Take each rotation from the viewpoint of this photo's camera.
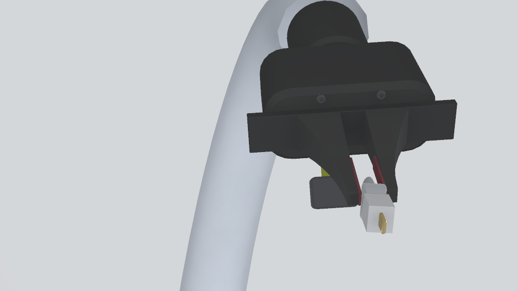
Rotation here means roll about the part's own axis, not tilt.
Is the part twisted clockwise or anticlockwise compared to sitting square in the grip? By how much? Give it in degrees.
Clockwise, 6°
